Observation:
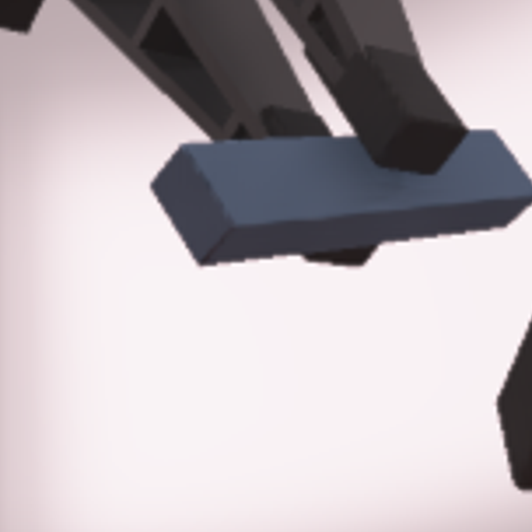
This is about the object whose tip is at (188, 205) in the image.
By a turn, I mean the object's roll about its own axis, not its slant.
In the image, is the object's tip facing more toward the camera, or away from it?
Toward

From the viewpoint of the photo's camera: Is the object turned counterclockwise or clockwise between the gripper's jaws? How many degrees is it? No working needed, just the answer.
7° clockwise

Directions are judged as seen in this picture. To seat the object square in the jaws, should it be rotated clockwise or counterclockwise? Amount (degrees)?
7° counterclockwise
